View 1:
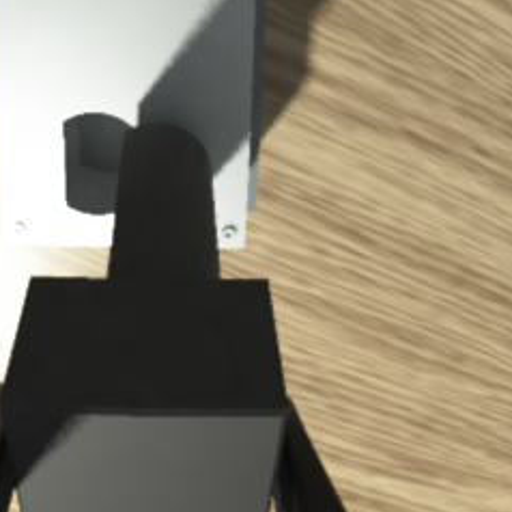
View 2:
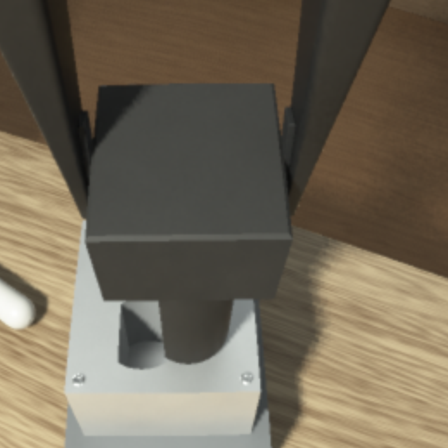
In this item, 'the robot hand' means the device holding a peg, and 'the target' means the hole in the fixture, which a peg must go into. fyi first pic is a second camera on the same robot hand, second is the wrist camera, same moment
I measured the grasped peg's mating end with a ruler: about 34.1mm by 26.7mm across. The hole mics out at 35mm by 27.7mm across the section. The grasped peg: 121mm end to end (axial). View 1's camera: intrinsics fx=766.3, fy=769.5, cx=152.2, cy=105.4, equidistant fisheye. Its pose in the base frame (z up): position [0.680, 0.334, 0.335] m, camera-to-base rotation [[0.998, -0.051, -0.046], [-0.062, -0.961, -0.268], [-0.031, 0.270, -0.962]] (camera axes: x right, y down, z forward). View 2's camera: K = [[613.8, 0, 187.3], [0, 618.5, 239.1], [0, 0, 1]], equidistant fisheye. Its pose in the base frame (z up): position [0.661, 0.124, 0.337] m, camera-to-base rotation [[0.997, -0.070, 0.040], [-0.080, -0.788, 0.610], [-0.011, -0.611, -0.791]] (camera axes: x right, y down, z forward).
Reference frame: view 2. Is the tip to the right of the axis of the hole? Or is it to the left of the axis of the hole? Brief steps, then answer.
Tip at x=188, y=326, hole at x=142, y=332
Gap along the axis ≈ 4.3 mm
Pushed straight in, it lands at x=188, y=331
Its miss has a component of 45.5 px right
Scale that way ≈ 2.35 px/mm
Offset = 45.5 / 2.35 = 19.4 mm
Answer: right
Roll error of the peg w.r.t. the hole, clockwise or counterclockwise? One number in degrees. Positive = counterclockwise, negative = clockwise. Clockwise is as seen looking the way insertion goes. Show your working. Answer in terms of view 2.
Across its tip, its midline runs from x=159, y=326 to x=217, y=325
Matched to the hole, that would run from x=159, y=326 to x=217, y=325
So it's rolled about 0°
Answer: 0
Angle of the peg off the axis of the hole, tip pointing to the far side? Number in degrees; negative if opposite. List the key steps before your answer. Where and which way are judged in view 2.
Tip at x=188, y=326
50 mm back along its center line: x=188, y=275
If it were straight, that would be at x=186, y=255
The difference has a component of 19.2 px to the near side
At about 2.36 px/mm, that's 19.2 / 2.36 = 8.1 mm
Its tail end leans asin(8.1 / 50) = 9° that way, so its tip points to the far side
Answer: 9
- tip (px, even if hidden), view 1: x=156, y=170
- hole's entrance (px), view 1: x=95, y=165
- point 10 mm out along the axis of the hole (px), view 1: x=92, y=176
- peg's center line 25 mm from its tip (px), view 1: x=154, y=214
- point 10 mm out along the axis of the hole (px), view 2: x=141, y=320
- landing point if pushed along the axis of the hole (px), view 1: x=157, y=165
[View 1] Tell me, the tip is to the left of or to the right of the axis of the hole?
right
